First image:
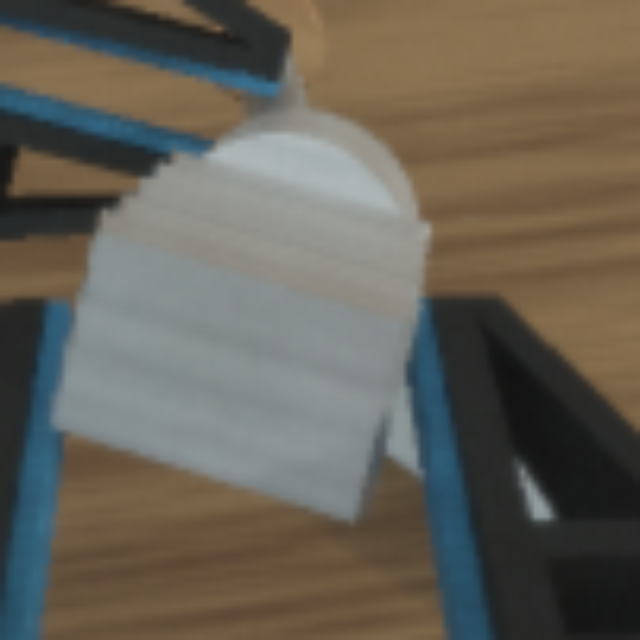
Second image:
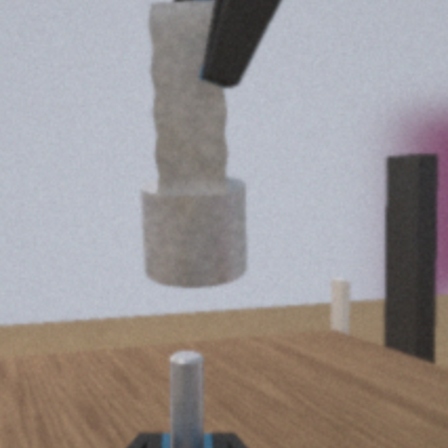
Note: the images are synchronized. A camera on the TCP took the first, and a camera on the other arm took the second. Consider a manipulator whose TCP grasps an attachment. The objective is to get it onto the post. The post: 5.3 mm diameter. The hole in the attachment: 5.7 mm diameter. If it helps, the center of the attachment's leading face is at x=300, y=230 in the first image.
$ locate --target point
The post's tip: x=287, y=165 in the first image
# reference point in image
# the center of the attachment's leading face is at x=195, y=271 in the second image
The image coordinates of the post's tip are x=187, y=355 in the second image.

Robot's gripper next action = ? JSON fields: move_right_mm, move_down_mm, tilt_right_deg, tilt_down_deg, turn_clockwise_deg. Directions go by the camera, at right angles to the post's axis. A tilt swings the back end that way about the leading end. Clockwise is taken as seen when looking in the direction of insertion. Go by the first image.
{"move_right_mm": -0.3, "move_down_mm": -1.4, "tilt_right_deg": 8, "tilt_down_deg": 4, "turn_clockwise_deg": 0}
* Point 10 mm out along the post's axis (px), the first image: x=293, y=197
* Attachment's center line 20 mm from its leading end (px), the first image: x=268, y=292
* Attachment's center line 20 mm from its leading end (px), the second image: x=191, y=140
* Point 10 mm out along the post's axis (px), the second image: x=187, y=291
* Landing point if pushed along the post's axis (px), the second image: x=195, y=353
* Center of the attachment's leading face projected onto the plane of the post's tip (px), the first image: x=292, y=186
